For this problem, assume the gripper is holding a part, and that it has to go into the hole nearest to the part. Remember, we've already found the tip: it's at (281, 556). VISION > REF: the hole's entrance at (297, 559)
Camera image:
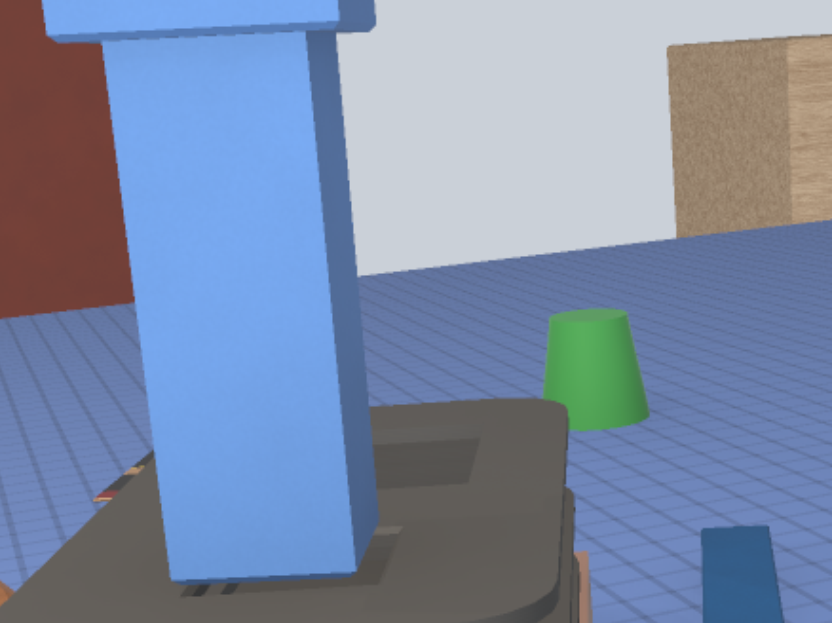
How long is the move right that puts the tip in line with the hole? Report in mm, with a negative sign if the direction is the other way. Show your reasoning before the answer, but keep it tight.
Tip at (281, 556), hole at (297, 559)
Gap along the axis ≈ 0.5 mm
Pushed straight in, it lands at (281, 559)
Its miss has a component of 16.2 px left
Scale that way ≈ 6.49 px/mm
Offset = 16.2 / 6.49 = 2.5 mm
Answer: 2.5
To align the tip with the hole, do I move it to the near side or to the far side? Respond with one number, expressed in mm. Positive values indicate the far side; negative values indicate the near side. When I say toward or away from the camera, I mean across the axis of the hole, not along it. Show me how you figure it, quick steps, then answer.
Tip at (281, 556), hole at (297, 559)
Gap along the axis ≈ 0.5 mm
Pushed straight in, it lands at (281, 559)
Its miss has a component of 2.2 px to the far side
Scale that way ≈ 1.84 px/mm
Offset = 2.2 / 1.84 = 1.2 mm
Answer: -1.2
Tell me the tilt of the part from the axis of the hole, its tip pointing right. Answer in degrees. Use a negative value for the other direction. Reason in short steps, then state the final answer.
Tip at (281, 556)
50 mm back along its center line: (246, 234)
If it were straight, that would be at (239, 234)
The difference has a component of 7.2 px right
At about 6.89 px/mm, that's 7.2 / 6.89 = 1.0 mm
Its upper end leans asin(1.0 / 50) = 1° that way, so its tip points left
Answer: -1
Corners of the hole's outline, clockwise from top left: (227, 538), (397, 527), (376, 582), (187, 594)
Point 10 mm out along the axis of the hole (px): (290, 498)
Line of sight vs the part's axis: 74 degrees
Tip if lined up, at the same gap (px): (297, 556)
